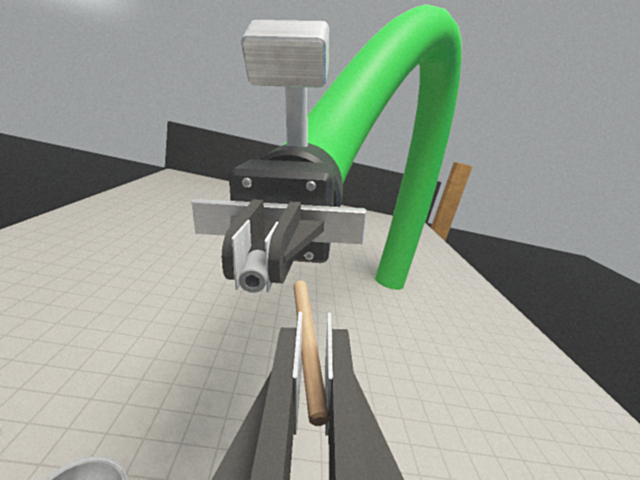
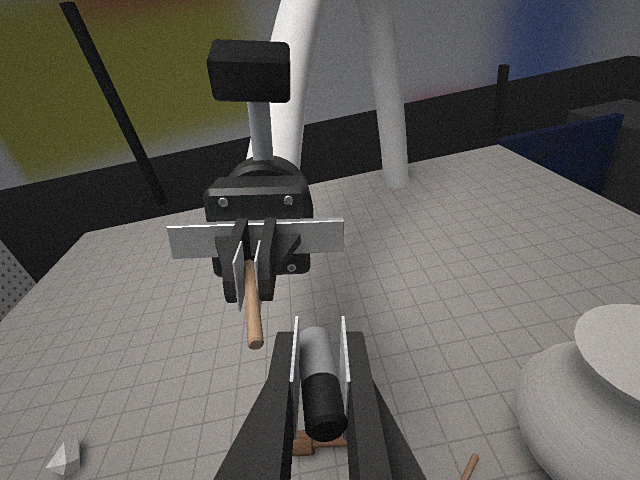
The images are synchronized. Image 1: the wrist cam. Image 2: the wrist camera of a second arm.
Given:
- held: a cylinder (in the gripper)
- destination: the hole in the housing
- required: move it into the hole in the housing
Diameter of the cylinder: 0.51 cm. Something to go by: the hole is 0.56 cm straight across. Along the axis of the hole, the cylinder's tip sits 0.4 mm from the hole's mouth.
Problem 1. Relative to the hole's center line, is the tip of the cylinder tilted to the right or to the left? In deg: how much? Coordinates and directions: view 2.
Right, 6 deg
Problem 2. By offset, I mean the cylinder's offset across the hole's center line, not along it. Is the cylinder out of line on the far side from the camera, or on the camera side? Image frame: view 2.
On the far side from the camera, 1 mm.
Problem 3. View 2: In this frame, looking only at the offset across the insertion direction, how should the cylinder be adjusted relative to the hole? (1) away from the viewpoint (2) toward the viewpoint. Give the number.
2
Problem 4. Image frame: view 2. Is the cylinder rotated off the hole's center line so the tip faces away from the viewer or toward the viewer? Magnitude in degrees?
Toward, 5 deg
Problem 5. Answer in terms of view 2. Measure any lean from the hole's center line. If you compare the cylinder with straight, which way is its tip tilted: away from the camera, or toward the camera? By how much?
Toward the camera, 5 degrees
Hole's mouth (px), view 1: (252, 281)
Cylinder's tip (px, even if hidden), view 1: (299, 285)
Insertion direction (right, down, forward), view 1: [-0.04, -0.39, 0.92]
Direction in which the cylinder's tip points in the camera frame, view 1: [-0.14, -0.47, 0.87]
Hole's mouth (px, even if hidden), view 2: (313, 337)
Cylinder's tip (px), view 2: (255, 344)
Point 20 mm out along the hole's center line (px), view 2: (307, 298)
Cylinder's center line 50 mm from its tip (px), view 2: (249, 269)
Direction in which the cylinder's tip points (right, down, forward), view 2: [0.23, 0.40, -0.89]
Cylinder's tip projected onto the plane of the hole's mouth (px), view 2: (255, 345)
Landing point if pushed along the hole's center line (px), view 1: (299, 284)
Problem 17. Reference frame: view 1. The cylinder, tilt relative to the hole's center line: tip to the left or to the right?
Left
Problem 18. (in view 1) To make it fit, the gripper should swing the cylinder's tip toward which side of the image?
Right
